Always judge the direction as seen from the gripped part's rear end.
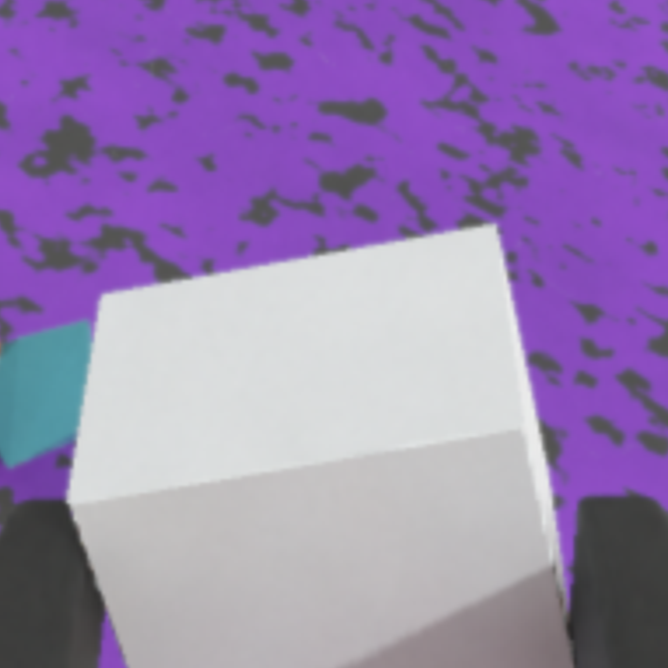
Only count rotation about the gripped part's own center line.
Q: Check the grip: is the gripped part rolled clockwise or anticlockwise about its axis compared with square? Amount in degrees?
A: Anticlockwise, 12 degrees
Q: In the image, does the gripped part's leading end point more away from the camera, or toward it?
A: Away
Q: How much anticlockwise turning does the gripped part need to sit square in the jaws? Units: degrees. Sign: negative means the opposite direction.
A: -12
